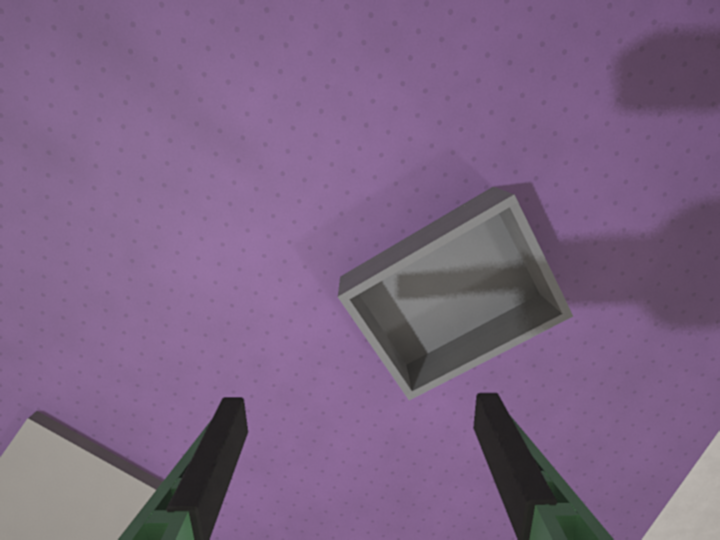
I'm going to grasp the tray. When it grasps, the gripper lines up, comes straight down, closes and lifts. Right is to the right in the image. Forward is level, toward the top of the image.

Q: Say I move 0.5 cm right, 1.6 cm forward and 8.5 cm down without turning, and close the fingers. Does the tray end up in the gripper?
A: Yes

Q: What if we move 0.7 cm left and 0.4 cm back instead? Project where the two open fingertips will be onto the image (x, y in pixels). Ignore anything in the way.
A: (224, 424) and (450, 420)

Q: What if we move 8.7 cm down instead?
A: (290, 302) and (427, 300)
